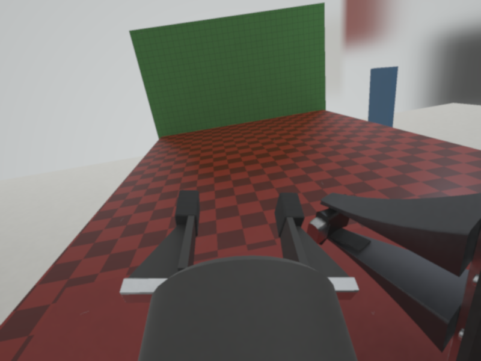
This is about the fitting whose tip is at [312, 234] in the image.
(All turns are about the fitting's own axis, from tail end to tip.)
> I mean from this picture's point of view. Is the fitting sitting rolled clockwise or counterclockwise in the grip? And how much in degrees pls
Clockwise, 16°
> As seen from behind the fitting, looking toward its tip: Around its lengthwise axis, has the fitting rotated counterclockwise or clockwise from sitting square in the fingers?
Counterclockwise
